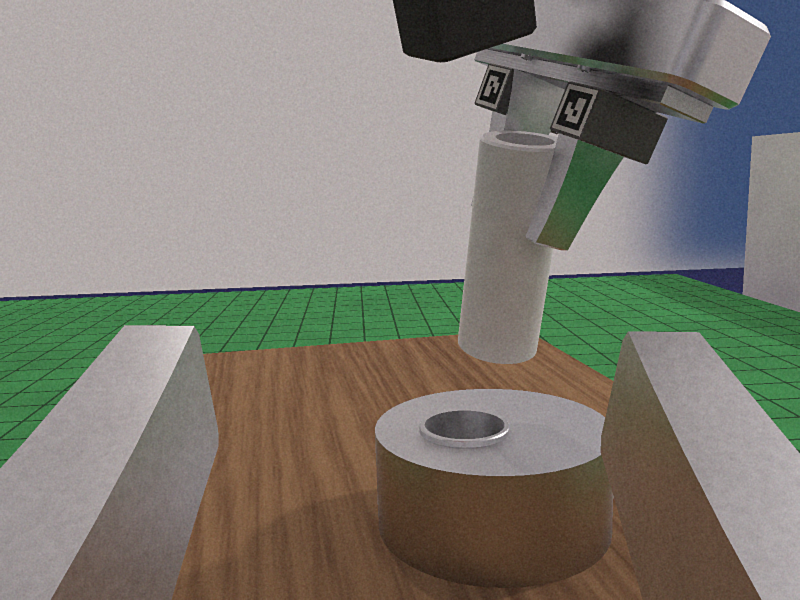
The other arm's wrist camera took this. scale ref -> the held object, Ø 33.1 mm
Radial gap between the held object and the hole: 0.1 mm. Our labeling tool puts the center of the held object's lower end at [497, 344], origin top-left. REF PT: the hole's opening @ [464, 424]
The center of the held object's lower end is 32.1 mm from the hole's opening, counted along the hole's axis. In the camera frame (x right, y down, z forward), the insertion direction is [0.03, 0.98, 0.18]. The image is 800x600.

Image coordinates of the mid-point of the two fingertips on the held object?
[515, 228]
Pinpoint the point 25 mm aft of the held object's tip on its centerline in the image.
[504, 289]
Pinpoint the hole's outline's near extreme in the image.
[463, 439]
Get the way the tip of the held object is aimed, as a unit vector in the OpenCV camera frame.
[-0.06, 0.91, 0.41]
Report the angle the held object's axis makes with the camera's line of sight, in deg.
63
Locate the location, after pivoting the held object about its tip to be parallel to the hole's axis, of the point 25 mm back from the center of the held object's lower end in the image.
[496, 285]
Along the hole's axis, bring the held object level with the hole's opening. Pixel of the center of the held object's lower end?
[497, 417]
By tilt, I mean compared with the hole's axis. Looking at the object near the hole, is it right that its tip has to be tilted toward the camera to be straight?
Yes
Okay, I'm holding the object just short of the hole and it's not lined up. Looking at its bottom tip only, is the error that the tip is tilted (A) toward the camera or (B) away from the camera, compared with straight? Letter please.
B
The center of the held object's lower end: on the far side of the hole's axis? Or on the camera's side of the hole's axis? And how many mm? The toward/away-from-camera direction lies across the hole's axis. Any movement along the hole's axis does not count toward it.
8.9 mm to the far side
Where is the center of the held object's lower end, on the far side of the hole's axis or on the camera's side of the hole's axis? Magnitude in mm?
8.9 mm to the far side
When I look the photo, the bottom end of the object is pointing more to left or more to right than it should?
left
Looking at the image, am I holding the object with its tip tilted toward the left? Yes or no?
Yes
